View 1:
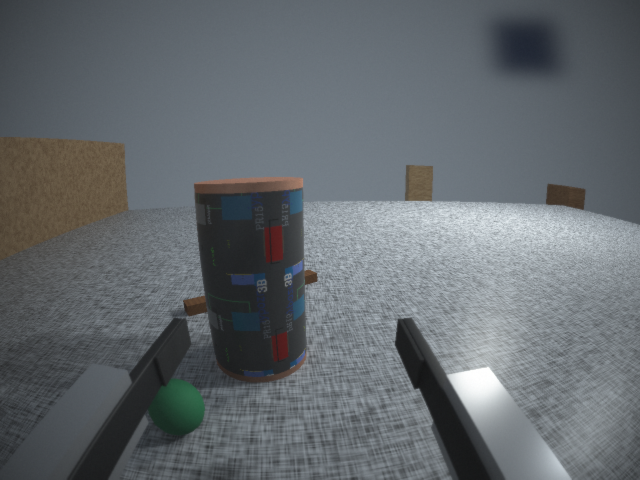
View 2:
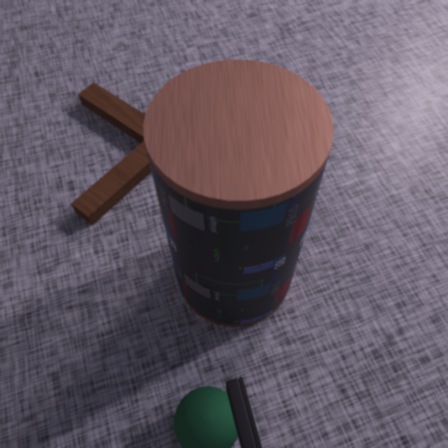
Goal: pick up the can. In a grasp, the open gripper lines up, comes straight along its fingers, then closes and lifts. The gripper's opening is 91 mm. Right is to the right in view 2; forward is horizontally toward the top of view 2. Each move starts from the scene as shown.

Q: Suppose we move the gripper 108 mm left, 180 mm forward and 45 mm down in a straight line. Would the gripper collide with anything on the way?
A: Yes.

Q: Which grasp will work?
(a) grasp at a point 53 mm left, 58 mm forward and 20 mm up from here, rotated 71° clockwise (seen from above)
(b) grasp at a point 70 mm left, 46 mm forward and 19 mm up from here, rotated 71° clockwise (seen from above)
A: (a)

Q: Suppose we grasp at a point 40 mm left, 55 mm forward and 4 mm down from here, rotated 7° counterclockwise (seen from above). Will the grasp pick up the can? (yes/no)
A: yes

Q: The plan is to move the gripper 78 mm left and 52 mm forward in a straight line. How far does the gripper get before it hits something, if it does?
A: About 71 mm
